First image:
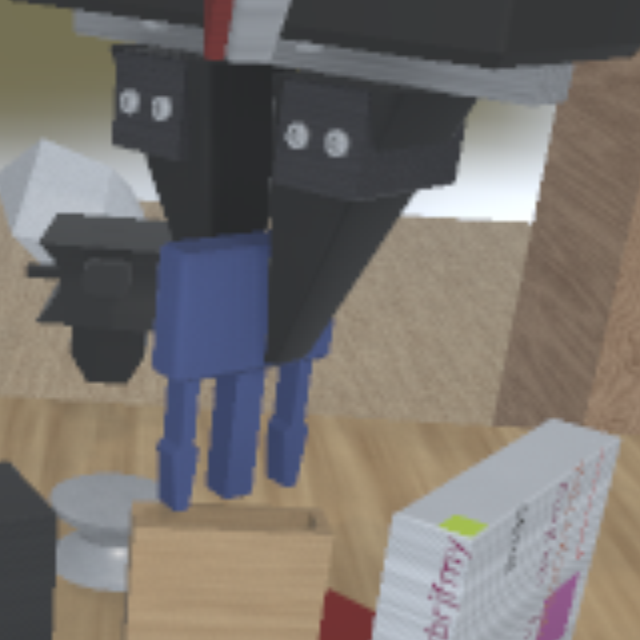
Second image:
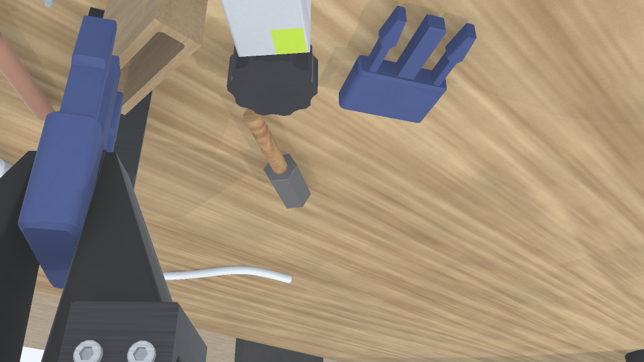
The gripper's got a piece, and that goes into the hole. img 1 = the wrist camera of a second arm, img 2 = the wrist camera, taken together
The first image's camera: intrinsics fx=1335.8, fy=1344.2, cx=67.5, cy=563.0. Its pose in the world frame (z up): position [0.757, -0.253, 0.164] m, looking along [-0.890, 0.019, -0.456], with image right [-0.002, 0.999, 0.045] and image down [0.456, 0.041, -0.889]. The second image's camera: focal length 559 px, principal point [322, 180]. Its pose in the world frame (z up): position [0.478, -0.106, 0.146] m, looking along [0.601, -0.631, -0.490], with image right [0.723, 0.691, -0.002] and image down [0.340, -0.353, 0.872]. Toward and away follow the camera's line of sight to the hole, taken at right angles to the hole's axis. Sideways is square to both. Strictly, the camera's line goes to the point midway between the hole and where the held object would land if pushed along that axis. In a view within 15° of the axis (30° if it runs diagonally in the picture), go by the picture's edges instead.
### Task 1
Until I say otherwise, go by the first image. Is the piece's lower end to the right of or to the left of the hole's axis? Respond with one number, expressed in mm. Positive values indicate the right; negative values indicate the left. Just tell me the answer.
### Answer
-1.0
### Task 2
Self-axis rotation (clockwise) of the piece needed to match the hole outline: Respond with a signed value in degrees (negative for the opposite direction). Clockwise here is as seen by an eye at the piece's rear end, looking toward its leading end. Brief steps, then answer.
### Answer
Across its leading end, its midline runs from [166, 505] to [287, 478]
Matched to the hole, that would run from [154, 489] to [302, 494]
So it's rolled about 29° anticlockwise
Answer: +29
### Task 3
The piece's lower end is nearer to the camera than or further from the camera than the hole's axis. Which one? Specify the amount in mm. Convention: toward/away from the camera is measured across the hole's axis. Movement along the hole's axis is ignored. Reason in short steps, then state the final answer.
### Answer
The first image: leading end at [228, 491], hole at [230, 517]
The second image: leading end at [105, 61], hole at [138, 72]
Let g be the gap along the axis, d the offset away from the first image's camera, and s the offset to the right in the first image
s ≈ -1.0 mm
In the first image it looks 5.0 mm out along the axis: 0.91 g + 0.42 d = 5.0
In the second image it looks -7.7 mm across the axis (right is positive): -0.87 d + 0.49 s = -7.7
Solving: g = 1.7 mm, d = 8.3 mm
Answer: Further, 8.3 mm
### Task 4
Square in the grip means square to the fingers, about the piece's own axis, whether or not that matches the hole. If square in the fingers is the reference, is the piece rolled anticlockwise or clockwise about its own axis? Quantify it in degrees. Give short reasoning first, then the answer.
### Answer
Across its leading end, its midline runs from [166, 505] to [287, 478]
Square in the fingers, that would run from [177, 512] to [276, 472]
So it's rolled about 13° clockwise
Answer: Clockwise, 13°
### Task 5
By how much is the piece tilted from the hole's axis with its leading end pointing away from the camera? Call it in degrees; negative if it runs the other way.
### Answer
+1
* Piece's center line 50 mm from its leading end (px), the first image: [254, 243]
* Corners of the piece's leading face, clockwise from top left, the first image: [157, 498], [277, 472], [297, 485], [175, 512]
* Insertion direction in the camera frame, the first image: [-0.05, 0.89, 0.46]
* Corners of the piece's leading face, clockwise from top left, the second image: [83, 15], [116, 20], [123, 99], [96, 95]
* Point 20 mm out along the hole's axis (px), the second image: [124, 138]
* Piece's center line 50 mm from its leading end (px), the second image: [62, 259]
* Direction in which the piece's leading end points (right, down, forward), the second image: [-0.01, -0.88, 0.47]
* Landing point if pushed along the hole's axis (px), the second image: [106, 56]
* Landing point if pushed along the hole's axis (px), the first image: [227, 499]
